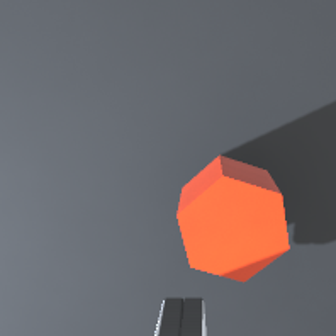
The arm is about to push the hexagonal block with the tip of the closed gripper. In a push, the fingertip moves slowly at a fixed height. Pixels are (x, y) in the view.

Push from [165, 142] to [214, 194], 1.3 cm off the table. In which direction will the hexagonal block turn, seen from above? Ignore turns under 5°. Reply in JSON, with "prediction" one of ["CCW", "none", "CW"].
{"prediction": "none"}
